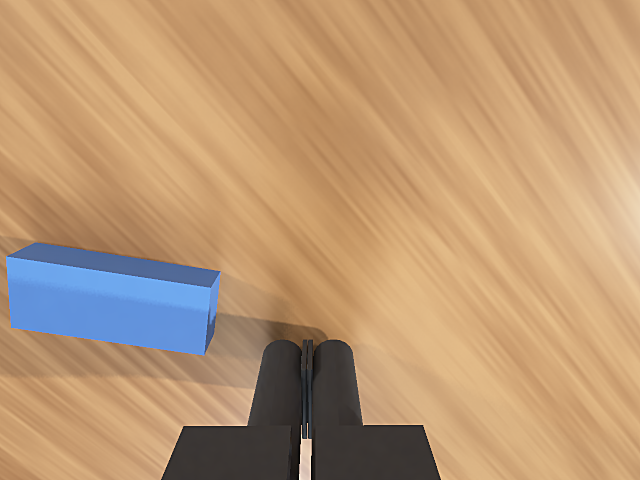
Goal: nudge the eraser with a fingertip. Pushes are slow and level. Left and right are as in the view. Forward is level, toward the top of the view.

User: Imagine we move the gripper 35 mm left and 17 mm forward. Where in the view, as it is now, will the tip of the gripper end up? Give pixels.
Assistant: [187, 324]

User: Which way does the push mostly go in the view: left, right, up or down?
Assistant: left

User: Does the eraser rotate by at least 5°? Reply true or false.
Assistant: false

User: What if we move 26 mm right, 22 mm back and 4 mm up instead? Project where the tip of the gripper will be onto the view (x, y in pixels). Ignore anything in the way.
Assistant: [390, 439]

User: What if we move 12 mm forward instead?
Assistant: [308, 338]
